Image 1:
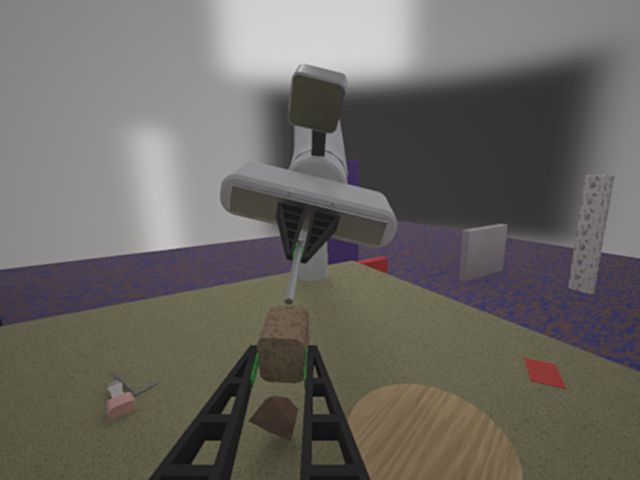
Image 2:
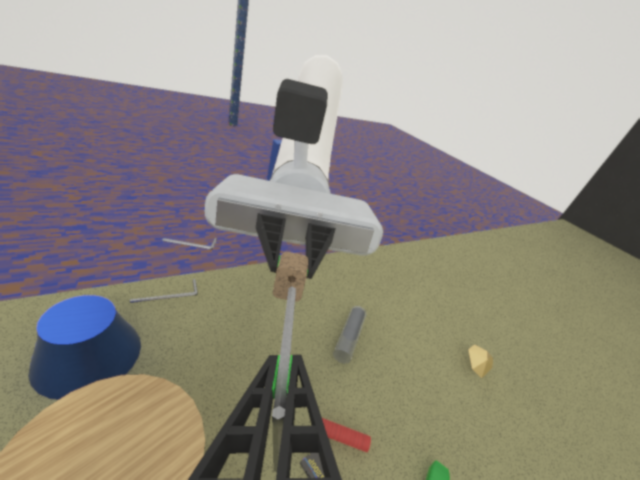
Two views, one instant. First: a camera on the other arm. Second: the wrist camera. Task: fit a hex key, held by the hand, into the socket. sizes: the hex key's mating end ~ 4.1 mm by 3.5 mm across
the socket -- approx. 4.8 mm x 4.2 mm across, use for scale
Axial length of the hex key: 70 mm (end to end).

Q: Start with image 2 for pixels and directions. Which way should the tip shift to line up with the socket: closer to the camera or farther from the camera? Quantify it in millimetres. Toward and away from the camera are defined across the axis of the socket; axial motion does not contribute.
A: farther, 1.0 mm
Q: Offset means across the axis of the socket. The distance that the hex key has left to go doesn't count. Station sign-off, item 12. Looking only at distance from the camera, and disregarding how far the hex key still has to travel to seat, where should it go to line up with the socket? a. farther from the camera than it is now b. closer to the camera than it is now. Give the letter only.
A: a
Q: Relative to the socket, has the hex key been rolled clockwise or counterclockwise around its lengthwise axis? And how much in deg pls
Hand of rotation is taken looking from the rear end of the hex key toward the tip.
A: Can't tell exactly from this view: probably between 9 deg clockwise and 20 deg counterclockwise. I'd look again from closer, or from another side.
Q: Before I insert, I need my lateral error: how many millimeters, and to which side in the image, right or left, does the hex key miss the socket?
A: 1.2 mm, right
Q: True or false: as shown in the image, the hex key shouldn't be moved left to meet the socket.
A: False
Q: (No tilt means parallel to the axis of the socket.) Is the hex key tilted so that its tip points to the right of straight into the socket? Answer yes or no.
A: no
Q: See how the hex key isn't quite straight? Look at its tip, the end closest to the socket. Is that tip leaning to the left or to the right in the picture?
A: Left
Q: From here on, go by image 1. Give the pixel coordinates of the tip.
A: (288, 301)
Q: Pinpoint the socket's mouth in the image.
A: (287, 319)
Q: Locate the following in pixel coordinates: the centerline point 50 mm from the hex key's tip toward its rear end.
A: (298, 253)
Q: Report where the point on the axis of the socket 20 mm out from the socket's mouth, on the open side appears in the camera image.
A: (294, 292)
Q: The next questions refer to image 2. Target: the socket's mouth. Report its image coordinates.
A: (291, 279)
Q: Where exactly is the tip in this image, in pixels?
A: (292, 289)
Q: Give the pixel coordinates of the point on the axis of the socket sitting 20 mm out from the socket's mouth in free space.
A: (287, 301)
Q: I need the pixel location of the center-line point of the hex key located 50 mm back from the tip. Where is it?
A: (283, 369)
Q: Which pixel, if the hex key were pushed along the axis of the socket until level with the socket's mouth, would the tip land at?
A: (294, 278)
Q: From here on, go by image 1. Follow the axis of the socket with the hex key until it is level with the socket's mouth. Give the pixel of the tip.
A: (284, 316)
